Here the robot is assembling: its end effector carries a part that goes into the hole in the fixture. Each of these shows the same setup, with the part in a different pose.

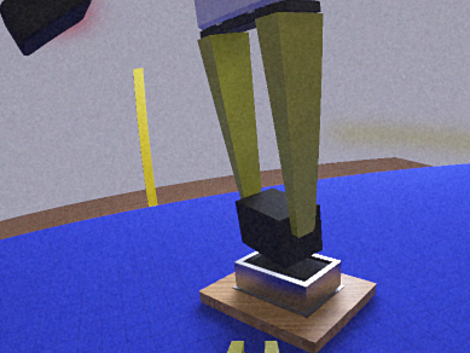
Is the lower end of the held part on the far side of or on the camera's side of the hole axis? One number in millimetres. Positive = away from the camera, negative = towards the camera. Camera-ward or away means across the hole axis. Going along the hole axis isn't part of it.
-5.5
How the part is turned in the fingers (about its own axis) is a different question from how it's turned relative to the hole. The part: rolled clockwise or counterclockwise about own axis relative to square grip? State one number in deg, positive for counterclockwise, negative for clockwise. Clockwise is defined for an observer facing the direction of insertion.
0
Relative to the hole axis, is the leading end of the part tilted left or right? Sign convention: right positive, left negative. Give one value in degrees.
4
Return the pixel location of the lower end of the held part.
(280, 246)
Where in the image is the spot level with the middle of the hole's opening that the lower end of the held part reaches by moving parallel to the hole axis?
(281, 265)

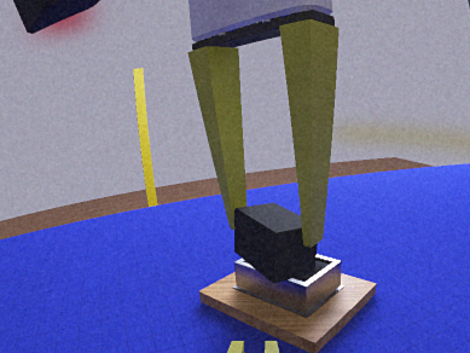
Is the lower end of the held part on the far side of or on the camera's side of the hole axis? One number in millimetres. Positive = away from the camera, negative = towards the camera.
-14.0
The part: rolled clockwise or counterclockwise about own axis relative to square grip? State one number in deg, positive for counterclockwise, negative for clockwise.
-18
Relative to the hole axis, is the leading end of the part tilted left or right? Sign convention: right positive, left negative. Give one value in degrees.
-5
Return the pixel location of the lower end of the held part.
(272, 262)
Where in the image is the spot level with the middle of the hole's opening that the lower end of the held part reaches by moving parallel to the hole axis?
(273, 271)
